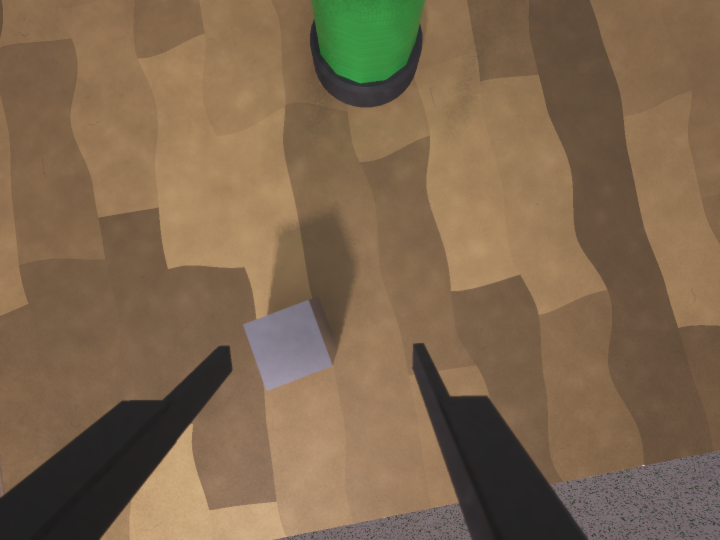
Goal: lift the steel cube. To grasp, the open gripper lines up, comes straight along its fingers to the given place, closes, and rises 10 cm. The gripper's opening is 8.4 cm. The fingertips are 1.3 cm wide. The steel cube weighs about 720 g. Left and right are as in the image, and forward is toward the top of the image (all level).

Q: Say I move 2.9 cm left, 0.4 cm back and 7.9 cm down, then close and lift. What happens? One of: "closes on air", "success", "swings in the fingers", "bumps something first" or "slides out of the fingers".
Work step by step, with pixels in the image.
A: Open fingertips: (241, 333) and (352, 332)
Their height above the table: 1.6 cm
Way in: clear.
The fingers overlap it by 3.2 cm from their tips.
Width at the pads: 5.4 cm
Once gripped, the pads press on it about 10° from head-on.
Weight: about 720 g
Center of mass: (295, 337)
The pads can hold that.
Answer: success

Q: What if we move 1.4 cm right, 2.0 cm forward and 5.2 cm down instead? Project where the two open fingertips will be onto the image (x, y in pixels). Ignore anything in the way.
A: (290, 305) and (417, 304)

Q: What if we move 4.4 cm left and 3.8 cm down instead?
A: (188, 340) and (326, 338)
